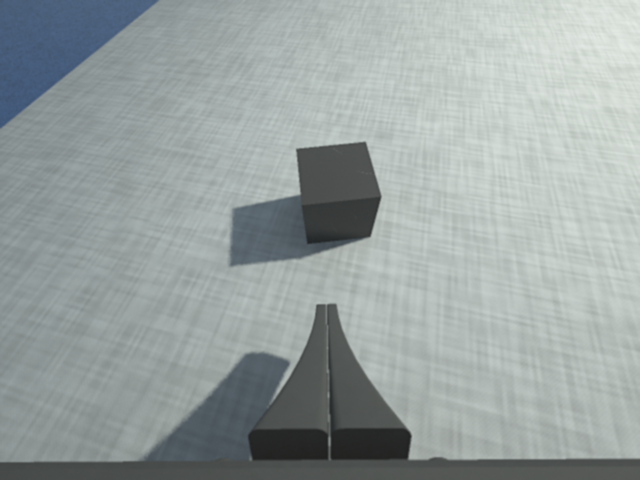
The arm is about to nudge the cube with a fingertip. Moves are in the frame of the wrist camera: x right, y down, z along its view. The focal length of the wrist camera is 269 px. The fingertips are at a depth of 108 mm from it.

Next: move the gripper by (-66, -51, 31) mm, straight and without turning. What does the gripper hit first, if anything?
Nothing

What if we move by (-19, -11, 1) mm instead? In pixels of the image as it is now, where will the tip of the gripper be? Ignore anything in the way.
(279, 291)

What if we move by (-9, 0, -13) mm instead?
(301, 328)

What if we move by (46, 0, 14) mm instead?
(428, 309)

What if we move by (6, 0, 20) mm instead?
(338, 305)
